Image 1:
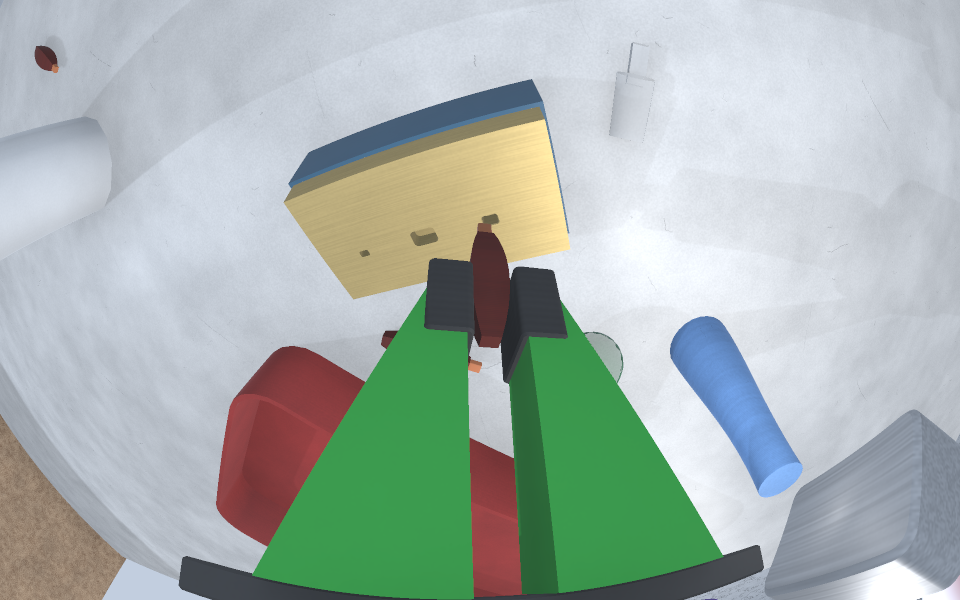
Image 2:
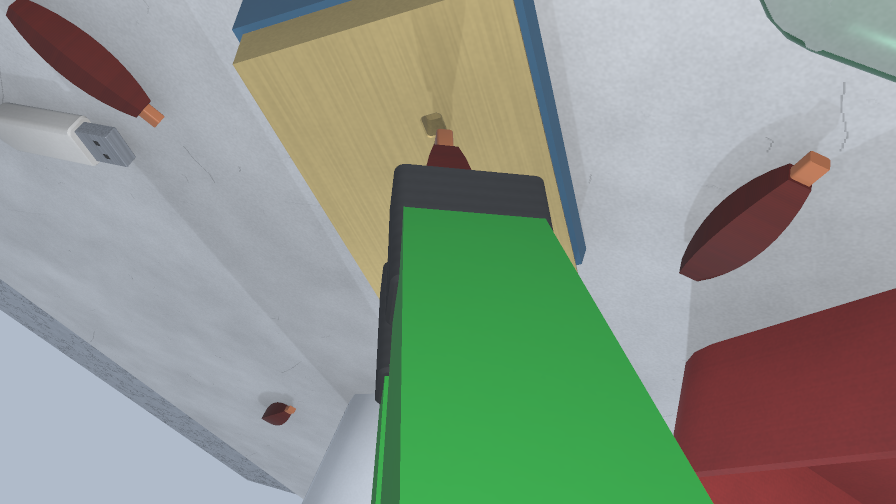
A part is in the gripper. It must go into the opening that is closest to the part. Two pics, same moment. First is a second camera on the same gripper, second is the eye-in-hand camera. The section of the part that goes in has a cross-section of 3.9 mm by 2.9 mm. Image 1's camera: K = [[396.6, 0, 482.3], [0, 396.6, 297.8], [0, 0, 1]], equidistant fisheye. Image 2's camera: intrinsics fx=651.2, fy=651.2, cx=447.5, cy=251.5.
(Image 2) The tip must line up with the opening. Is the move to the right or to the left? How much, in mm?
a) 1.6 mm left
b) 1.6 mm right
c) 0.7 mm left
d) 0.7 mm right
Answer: a
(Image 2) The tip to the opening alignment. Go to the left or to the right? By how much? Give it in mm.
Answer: left, 1.6 mm
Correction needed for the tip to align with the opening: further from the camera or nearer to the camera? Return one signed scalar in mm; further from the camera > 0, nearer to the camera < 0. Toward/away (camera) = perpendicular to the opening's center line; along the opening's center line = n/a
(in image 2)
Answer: -1.8
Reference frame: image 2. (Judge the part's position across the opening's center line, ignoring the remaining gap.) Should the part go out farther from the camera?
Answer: No
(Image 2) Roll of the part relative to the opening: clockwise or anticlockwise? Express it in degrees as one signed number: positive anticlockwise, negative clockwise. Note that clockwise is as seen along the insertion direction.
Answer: -25
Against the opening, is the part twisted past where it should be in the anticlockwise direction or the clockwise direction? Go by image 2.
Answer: clockwise
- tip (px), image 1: (484, 227)
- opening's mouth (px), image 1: (490, 220)
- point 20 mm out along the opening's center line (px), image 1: (493, 268)
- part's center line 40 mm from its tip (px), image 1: (490, 341)
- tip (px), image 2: (443, 137)
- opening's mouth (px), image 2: (433, 125)
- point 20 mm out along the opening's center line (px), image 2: (435, 206)
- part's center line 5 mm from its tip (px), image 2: (444, 156)
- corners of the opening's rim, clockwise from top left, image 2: (420, 117), (439, 112), (446, 132), (428, 137)
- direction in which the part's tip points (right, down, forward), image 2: [-0.03, -0.74, 0.67]
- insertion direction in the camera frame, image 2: [-0.03, -0.74, 0.67]
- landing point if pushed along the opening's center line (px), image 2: (443, 133)
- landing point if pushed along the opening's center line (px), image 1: (483, 224)
